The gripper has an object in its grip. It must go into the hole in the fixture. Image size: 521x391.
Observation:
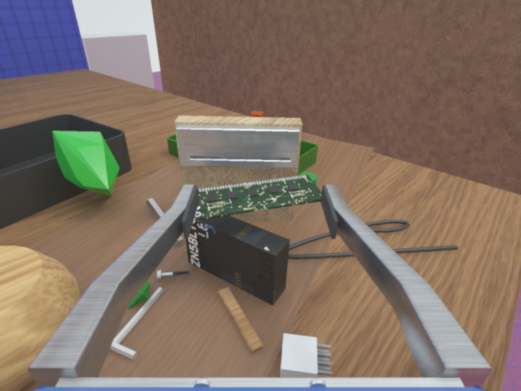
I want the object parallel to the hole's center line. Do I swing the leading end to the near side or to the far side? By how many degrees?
0°
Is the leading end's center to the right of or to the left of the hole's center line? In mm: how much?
right, 11.9 mm
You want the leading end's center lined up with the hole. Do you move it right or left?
left
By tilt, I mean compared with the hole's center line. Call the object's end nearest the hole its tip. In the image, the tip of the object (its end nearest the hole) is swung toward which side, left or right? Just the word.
left
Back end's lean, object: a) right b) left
a
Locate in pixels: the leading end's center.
(254, 182)
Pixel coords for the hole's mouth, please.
(240, 158)
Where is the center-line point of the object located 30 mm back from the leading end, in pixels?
(265, 205)
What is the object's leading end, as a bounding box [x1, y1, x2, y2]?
[199, 174, 305, 190]
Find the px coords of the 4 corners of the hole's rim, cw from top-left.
(191, 156), (289, 158), (289, 160), (191, 159)
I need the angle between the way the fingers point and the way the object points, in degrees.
15°
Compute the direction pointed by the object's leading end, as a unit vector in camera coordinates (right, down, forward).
[-0.25, -0.53, 0.81]
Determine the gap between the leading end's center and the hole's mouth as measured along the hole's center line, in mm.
39.1 mm
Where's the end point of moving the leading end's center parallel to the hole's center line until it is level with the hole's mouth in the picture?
(255, 159)
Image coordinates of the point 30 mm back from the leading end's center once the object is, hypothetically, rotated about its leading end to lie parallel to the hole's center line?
(253, 205)
